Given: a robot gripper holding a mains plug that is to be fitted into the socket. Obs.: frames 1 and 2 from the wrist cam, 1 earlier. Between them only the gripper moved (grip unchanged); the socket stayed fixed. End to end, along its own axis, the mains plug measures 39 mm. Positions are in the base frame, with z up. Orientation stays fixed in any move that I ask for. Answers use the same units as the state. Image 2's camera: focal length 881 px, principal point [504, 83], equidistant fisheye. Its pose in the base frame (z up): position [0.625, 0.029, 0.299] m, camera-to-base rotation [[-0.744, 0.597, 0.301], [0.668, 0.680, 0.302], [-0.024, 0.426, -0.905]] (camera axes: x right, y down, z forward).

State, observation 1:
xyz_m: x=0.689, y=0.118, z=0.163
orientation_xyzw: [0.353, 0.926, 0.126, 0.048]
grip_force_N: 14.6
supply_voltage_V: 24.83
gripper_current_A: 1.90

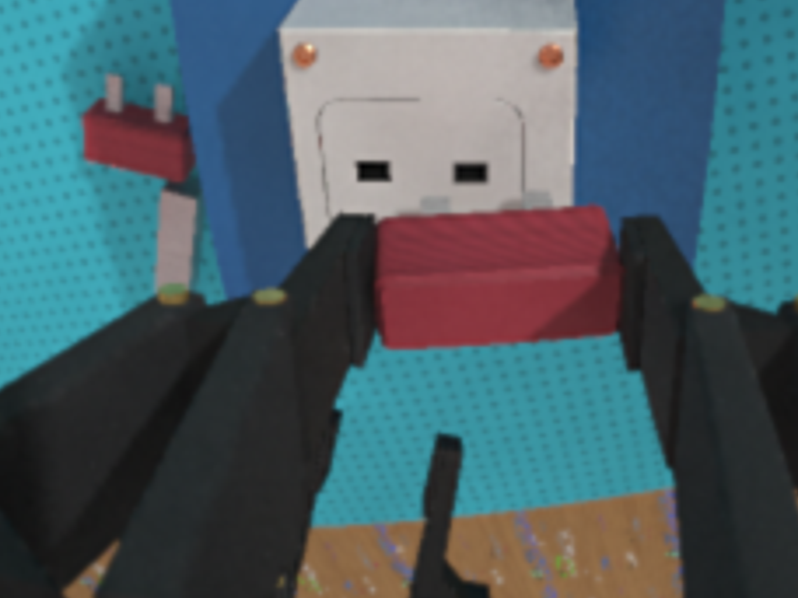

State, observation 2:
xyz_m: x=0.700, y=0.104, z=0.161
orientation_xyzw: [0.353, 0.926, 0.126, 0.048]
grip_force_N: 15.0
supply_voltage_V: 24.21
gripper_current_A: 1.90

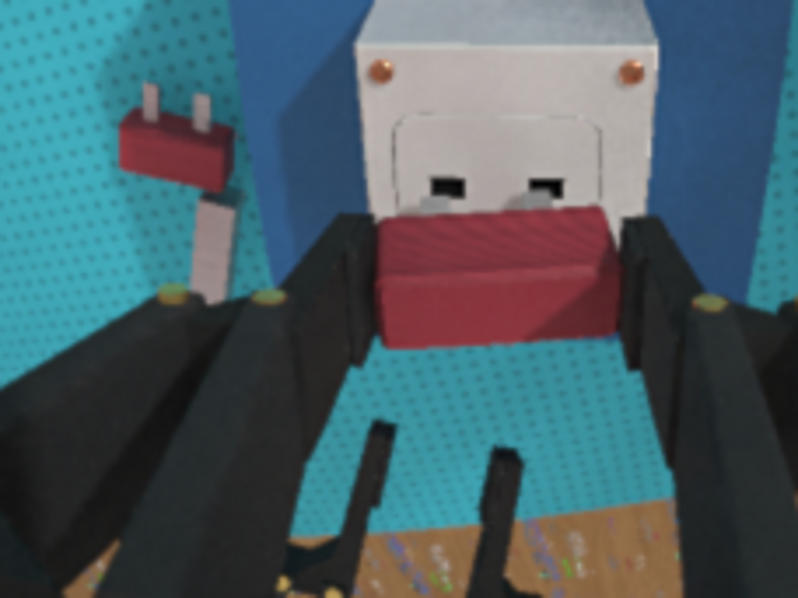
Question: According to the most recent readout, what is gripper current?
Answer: 1.90 A
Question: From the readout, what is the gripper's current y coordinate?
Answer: 0.104
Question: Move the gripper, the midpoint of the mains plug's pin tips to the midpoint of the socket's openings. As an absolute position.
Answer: x=0.697, y=0.105, z=0.158
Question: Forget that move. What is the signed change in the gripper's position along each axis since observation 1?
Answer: x=0.011, y=-0.014, z=-0.002
